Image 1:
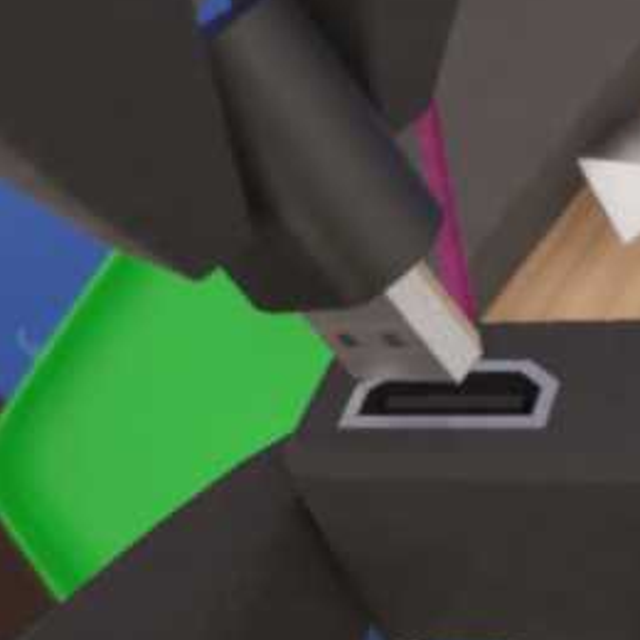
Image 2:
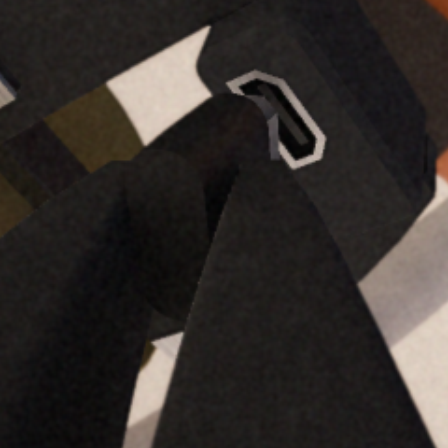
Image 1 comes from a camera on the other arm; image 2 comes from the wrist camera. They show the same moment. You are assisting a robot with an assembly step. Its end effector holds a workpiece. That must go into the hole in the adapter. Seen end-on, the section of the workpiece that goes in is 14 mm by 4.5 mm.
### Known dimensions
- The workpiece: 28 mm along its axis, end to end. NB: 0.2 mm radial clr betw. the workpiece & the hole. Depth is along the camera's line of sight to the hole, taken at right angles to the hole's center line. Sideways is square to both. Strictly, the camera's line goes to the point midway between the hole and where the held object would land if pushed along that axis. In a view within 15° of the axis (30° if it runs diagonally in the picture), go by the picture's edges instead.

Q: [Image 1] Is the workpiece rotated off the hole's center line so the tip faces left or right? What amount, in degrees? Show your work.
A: Tip at (423, 360)
20 mm back along its center line: (251, 141)
If it were straight, that would be at (343, 111)
The difference has a component of 99.7 px left
At about 15.57 px/mm, that's 99.7 / 15.57 = 6.4 mm
Its tail end leans asin(6.4 / 20) = 19° that way, so its tip points right
Answer: right, 19°

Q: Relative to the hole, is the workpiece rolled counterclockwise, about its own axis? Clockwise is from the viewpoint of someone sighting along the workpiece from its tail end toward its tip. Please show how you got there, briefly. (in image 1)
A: Across its tip, its midline runs from (405, 383) to (441, 337)
Matched to the hole, that would run from (413, 381) to (433, 339)
So it's rolled about 25° clockwise
Answer: no

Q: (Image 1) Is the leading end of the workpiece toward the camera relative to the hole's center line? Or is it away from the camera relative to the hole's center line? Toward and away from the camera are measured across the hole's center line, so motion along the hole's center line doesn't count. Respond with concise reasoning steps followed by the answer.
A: Image 1: tip at (423, 360), hole at (450, 393)
Image 2: tip at (264, 146), hole at (282, 118)
Let g be the gap along the axis, d the offset away from image 1's camera, and s the offset to the right in image 1
s ≈ -1.1 mm
In image 1 it looks 2.9 mm out along the axis: 0.79 g + 0.61 d = 2.9
In image 2 it looks 4.1 mm out along the axis: 0.65 g - 0.74 d + 0.21 s = 4.1
Solving: g = 4.9 mm, d = -1.6 mm
Answer: toward

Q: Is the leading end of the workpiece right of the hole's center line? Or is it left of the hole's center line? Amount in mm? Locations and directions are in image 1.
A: left, 1.1 mm
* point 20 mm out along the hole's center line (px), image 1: (375, 162)
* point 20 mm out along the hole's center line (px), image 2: (256, 225)
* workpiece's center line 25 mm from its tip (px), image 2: (180, 228)
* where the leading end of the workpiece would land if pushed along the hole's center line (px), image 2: (270, 122)
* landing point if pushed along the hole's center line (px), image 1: (442, 411)

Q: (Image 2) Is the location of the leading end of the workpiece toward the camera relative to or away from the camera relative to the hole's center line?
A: away

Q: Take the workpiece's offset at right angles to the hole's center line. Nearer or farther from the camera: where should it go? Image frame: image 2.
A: nearer
